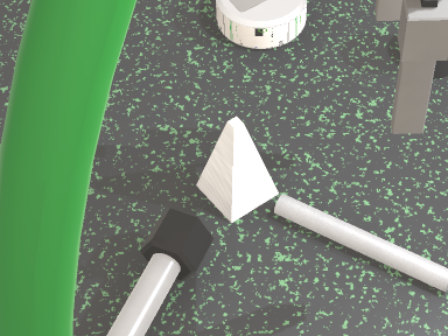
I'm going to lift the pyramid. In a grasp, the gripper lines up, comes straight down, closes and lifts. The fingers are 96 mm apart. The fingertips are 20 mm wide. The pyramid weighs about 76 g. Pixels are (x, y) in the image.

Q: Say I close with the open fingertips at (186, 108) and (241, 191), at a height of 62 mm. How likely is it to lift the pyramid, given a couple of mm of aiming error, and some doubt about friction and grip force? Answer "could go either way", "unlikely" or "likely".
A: could go either way
